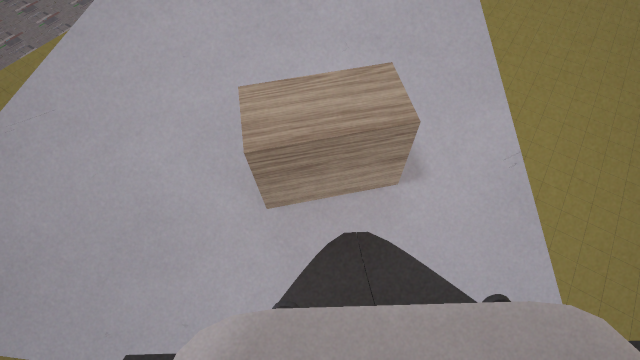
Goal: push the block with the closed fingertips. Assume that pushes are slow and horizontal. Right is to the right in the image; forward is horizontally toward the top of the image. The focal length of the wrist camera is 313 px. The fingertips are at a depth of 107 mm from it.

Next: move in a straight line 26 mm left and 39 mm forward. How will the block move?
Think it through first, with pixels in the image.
The push goes from (355, 239) to (287, 148).
In the image, it goes mostly up.
The center of mass is at (325, 140). Projected to the push's height, it's at (325, 123).
The push's line passes left of the center of mass.
Pushing up, left of the center of mass, turns it clockwise.
Answer: It slides, and turns clockwise by about 15° (seen from above).
